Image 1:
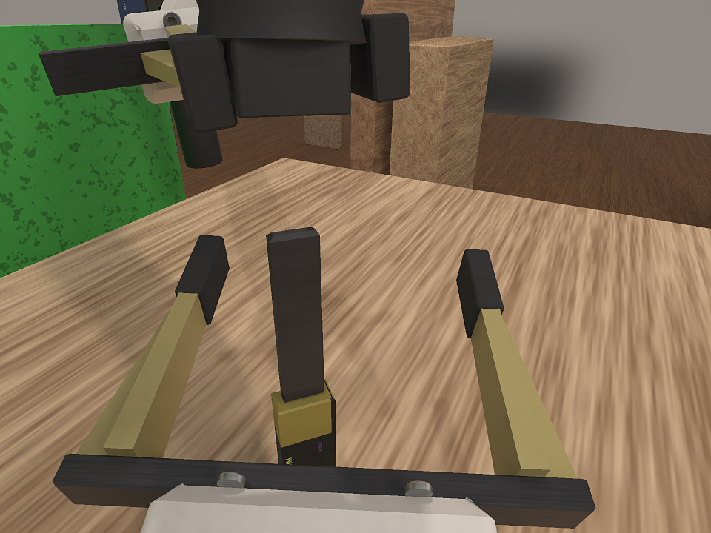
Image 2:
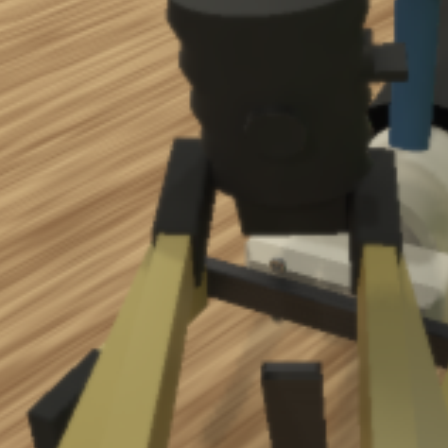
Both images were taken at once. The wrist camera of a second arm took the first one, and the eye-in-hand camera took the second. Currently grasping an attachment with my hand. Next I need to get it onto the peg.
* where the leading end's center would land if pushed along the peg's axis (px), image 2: [304, 311]
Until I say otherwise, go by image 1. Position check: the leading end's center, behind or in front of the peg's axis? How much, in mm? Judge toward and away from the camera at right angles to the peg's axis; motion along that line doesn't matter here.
14.2 mm in front
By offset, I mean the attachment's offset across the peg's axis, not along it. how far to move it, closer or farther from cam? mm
farther, 14.2 mm
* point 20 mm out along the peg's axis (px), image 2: [283, 304]
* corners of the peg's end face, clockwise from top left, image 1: [270, 232], [311, 226], [314, 230], [272, 236]
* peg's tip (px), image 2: [290, 367]
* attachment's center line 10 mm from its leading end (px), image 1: [286, 53]
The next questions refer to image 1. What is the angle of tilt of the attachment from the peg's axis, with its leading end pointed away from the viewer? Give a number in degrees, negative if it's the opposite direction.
-7
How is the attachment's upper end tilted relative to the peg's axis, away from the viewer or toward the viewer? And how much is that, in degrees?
7° away
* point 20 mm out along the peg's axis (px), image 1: [287, 148]
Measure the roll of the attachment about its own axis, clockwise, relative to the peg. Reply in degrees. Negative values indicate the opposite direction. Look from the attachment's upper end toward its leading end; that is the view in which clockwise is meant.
0
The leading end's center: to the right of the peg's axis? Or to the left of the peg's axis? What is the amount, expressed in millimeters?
0.8 mm right
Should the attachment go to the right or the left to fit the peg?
It should go to the left.
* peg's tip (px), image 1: [292, 231]
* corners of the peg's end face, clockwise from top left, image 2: [266, 362], [316, 362], [315, 371], [265, 371]
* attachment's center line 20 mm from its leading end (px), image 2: [285, 137]
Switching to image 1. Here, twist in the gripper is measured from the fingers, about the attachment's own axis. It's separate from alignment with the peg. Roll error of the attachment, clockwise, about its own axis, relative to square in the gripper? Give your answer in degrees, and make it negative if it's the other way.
0
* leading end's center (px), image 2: [296, 211]
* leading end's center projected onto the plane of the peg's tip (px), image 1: [297, 259]
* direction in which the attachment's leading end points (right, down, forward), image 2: [0.08, 0.66, 0.75]
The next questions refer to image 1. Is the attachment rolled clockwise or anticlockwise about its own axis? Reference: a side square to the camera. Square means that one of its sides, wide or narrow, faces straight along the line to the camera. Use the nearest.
anticlockwise
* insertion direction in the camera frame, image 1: [-0.01, 0.87, 0.49]
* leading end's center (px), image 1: [289, 114]
